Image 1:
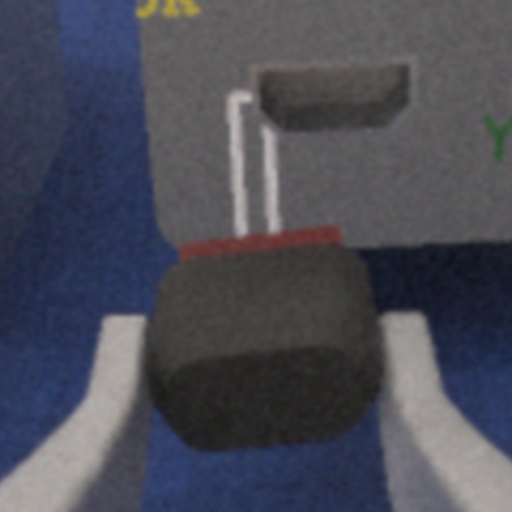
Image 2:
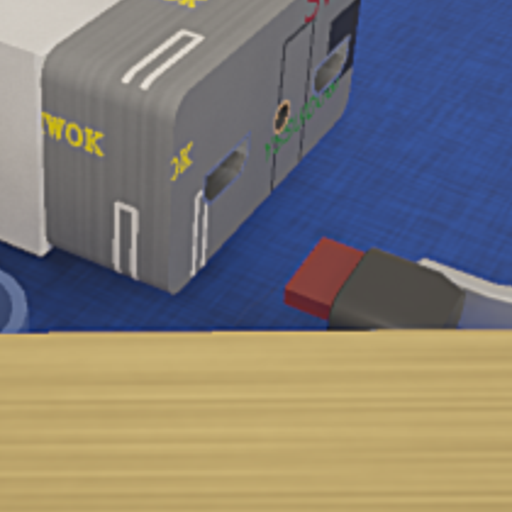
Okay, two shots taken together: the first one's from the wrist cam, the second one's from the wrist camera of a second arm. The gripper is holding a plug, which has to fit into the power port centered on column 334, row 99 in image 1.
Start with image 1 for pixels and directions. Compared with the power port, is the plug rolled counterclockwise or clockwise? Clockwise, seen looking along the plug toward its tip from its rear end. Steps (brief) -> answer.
Across its tip, its midline runs from (185, 271) to (342, 253)
Matched to the power port, that would run from (185, 266) to (342, 258)
So it's rolled about 4° counterclockwise
Answer: Counterclockwise
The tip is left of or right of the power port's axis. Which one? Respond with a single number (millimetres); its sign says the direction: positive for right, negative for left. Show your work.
Tip at (263, 262), power port at (334, 99)
Gap along the axis ≈ 24.3 mm
Pushed straight in, it lands at (263, 188)
Its miss has a component of 77.7 px left
Scale that way ≈ 7.82 px/mm
Offset = 77.7 / 7.82 = 9.9 mm
Answer: -9.9
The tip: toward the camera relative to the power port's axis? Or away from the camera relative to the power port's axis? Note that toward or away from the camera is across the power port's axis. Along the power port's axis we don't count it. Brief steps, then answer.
Image 1: tip at (263, 262), power port at (334, 99)
Image 2: tip at (302, 274), power port at (226, 172)
Let g be the gap along the axis, d the offset away from image 1's camera, and s the offset to the right in image 1
s ≈ -9.9 mm
In image 1 it looks 16.7 mm out along the axis: 0.29 g + 0.95 d + 0.09 s = 16.7
In image 2 it looks 22.4 mm out along the axis: 0.93 g + 0.24 d + 0.28 s = 22.4
Solving: g = 24.2 mm, d = 11.1 mm
Answer: Away
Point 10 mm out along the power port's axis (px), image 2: (267, 186)
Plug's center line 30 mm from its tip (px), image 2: (435, 325)
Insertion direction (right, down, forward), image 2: [-0.89, -0.31, 0.35]
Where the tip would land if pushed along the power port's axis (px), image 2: (202, 236)
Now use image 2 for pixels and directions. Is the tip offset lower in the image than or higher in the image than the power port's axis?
Lower
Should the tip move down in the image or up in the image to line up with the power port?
Up
